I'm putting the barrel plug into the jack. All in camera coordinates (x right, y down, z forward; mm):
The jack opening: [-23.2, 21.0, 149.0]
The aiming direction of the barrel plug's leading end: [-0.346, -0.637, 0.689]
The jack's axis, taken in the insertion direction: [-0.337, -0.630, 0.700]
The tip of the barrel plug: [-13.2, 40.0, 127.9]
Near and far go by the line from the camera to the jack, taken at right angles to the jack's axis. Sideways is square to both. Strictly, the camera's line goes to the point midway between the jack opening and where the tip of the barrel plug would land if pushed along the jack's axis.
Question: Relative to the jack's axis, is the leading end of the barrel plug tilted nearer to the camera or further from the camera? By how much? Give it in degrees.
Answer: 0.7° nearer
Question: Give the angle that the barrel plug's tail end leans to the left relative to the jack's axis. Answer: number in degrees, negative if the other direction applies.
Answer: -0.4
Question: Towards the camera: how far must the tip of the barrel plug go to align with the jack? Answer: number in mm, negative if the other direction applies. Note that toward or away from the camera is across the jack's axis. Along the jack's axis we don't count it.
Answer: 0.0
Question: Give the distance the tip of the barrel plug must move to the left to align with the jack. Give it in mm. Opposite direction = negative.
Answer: -0.1
